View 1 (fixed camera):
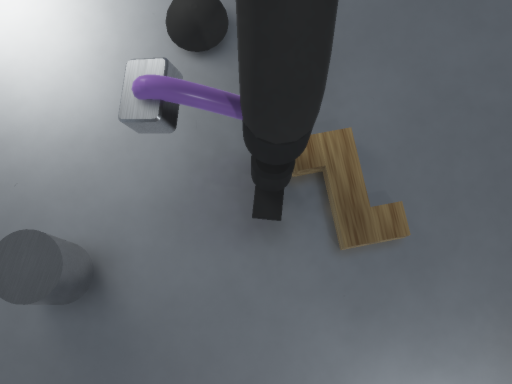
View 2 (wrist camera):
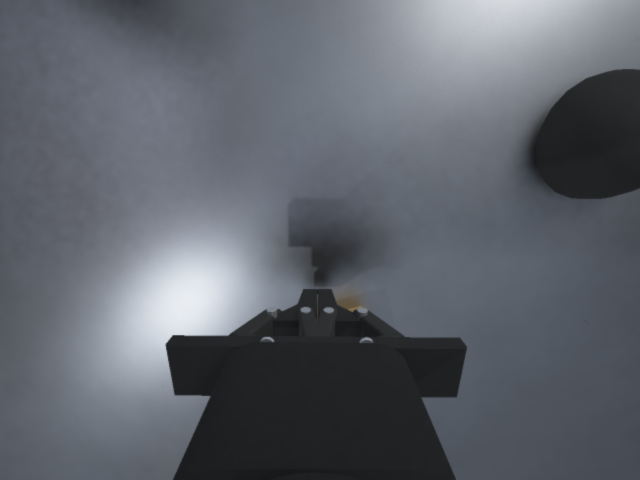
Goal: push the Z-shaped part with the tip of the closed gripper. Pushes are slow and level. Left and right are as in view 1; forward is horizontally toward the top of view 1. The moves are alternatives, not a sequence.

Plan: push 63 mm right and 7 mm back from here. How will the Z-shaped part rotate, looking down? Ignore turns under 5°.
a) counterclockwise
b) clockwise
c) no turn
b

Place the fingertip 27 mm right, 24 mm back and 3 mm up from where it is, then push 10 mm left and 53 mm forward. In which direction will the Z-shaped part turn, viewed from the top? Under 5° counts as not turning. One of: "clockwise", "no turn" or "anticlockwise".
clockwise

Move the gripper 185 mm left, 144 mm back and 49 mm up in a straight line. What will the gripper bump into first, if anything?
The steel cylinder
